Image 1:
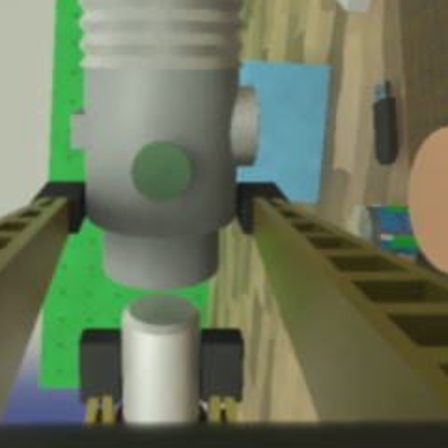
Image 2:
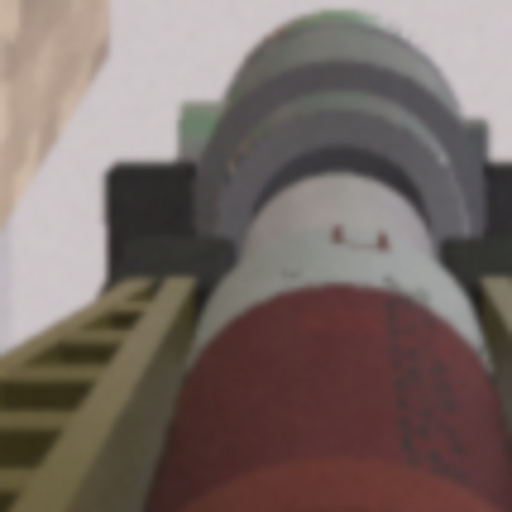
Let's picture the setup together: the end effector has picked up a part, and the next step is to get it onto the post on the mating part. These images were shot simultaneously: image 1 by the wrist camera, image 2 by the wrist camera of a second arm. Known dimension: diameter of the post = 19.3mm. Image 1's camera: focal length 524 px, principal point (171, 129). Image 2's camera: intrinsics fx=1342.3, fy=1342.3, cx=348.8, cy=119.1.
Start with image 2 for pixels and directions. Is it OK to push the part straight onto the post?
Yes. It's lined up and straight, so guide it straight on.
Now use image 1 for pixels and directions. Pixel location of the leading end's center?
(160, 264)
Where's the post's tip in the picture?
(161, 308)
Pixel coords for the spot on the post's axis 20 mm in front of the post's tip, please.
(162, 229)
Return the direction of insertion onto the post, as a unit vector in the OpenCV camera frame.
[-0.01, 0.99, 0.15]
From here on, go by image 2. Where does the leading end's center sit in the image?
(340, 234)
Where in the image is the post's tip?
(338, 264)
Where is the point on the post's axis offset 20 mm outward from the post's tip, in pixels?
(337, 215)
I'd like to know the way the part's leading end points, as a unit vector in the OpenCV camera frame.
[0.01, 0.18, -0.98]
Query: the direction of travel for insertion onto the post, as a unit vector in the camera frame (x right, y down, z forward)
[0.01, 0.18, -0.98]
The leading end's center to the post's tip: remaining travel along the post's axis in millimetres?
11 mm
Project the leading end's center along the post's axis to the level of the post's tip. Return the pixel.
(340, 263)
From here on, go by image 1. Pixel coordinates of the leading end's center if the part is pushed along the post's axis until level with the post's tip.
(160, 308)
